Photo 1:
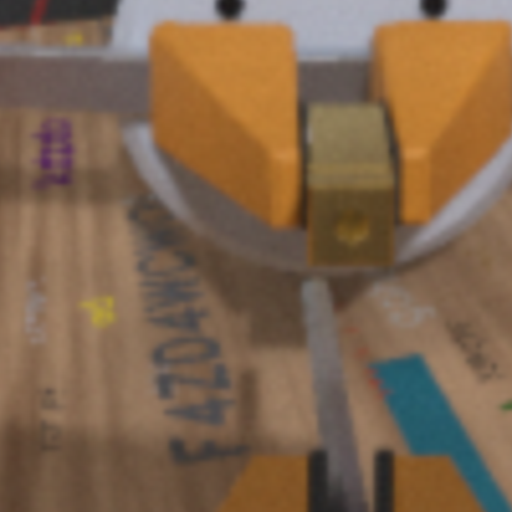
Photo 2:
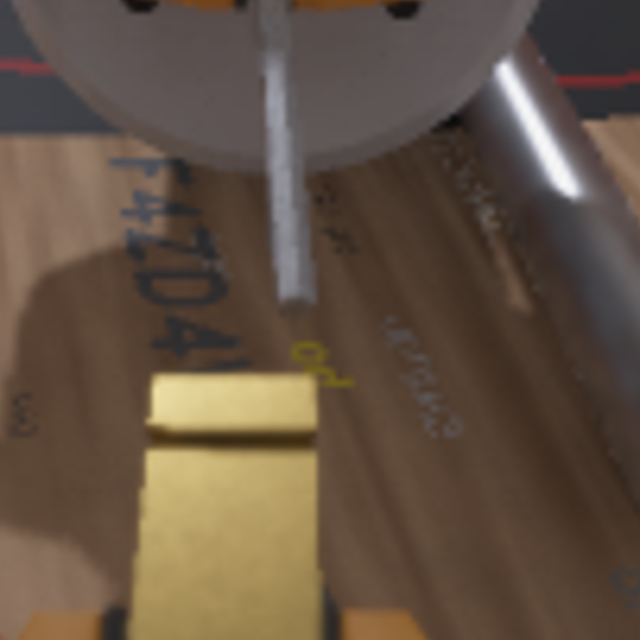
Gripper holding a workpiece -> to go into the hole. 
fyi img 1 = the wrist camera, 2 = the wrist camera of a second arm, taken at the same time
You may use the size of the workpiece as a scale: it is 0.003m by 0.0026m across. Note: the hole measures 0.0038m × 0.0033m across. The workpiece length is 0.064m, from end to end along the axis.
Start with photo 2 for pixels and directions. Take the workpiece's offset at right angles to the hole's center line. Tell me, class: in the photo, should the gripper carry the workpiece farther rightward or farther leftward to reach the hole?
It should carry it farther leftward.
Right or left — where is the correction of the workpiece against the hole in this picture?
Left
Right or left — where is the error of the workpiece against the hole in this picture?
Right
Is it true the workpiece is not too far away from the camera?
No
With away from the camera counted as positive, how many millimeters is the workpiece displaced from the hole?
2.0 mm
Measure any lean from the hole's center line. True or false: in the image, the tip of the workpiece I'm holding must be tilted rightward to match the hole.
False
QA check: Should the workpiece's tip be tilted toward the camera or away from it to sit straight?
The tip should be tilted 4° toward the camera.
